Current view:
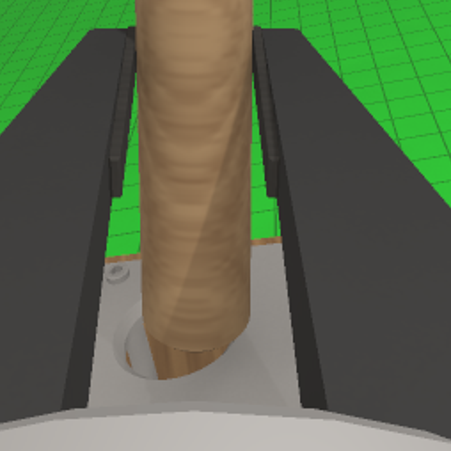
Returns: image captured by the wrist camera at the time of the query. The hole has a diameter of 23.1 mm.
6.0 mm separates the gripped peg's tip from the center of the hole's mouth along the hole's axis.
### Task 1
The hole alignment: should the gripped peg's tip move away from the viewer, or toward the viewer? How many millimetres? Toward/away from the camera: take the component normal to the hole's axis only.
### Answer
away, 8 mm
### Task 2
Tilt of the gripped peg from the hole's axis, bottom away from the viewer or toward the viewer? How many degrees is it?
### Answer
away, 4°
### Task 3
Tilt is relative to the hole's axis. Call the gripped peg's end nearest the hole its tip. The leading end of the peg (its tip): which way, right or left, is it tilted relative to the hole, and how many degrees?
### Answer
Left, 12°
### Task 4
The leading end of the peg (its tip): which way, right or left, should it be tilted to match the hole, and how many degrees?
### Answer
Right, 12°
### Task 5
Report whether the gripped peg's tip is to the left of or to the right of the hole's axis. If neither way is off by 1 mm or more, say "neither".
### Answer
right
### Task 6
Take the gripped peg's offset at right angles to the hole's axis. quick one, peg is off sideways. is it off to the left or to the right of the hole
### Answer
to the right
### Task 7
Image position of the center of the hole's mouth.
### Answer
[177, 326]
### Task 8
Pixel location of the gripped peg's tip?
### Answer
[196, 319]
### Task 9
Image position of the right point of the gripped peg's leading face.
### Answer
[238, 312]
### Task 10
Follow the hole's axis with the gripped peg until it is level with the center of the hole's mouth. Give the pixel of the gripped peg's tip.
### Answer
[203, 346]
